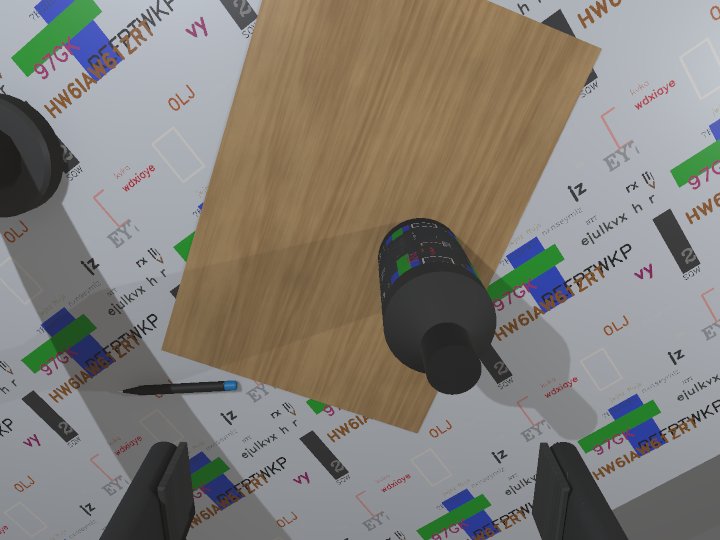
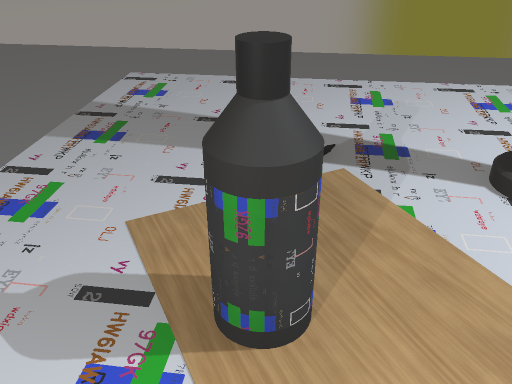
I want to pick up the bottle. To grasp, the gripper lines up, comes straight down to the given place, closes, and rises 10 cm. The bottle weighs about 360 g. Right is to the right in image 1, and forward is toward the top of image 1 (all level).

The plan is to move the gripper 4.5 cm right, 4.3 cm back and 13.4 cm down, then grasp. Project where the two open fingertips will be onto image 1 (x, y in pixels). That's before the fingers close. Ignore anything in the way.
(363, 370) and (540, 371)

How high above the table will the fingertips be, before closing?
17.8 cm

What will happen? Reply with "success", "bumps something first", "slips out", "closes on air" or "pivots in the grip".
success
